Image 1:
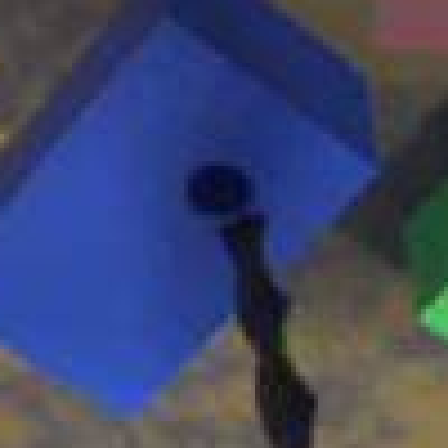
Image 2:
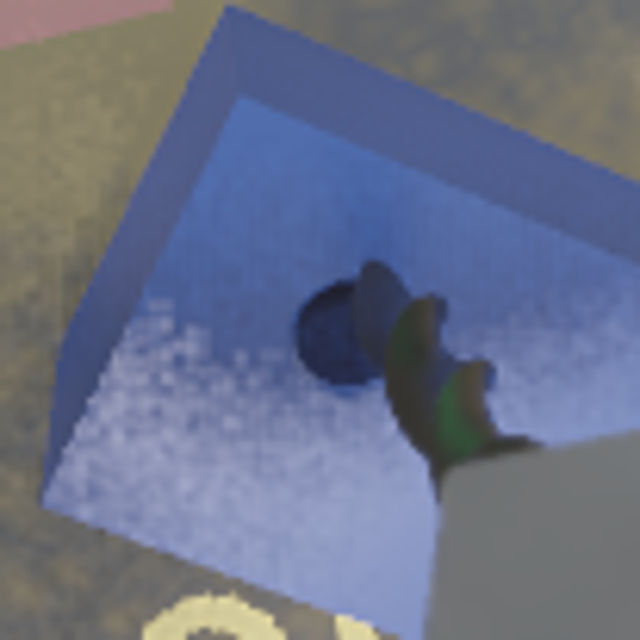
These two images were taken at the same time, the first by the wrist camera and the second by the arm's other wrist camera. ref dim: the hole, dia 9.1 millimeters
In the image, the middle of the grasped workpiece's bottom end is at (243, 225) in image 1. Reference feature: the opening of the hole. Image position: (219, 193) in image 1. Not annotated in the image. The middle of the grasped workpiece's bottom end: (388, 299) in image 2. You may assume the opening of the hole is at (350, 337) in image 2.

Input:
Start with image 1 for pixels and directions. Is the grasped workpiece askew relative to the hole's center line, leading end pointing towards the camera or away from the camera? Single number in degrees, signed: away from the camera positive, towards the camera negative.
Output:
-3
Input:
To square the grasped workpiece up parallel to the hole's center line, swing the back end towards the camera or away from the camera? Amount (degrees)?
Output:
3° towards
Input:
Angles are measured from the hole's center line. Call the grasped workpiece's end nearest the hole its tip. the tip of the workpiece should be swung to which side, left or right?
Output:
right
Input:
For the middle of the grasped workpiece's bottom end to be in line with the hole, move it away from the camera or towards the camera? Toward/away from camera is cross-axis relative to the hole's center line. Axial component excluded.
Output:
towards
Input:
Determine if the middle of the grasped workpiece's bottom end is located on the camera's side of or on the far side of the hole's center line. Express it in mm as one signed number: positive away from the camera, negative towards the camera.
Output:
3.4
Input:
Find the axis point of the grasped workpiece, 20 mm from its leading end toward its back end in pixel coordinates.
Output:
(265, 316)
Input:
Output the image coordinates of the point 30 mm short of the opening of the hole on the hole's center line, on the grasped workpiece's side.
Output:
(210, 321)
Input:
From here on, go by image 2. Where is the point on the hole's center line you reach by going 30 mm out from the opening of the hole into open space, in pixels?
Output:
(394, 525)
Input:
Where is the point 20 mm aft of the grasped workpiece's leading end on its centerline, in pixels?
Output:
(428, 365)
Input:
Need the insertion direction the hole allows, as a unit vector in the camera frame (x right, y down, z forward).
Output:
[-0.17, -0.17, 0.97]
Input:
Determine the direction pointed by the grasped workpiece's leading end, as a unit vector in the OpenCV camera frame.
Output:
[-0.19, -0.01, 0.98]
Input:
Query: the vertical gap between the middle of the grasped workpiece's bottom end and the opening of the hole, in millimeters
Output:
2.7
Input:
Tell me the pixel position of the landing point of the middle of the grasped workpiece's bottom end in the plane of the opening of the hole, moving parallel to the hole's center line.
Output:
(384, 286)
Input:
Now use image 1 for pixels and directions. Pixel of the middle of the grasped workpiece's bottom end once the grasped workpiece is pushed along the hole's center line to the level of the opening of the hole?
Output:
(243, 214)
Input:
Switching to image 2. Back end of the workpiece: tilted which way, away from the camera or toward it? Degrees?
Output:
Toward the camera, 9°
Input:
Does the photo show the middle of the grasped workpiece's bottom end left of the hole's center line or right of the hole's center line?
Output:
right
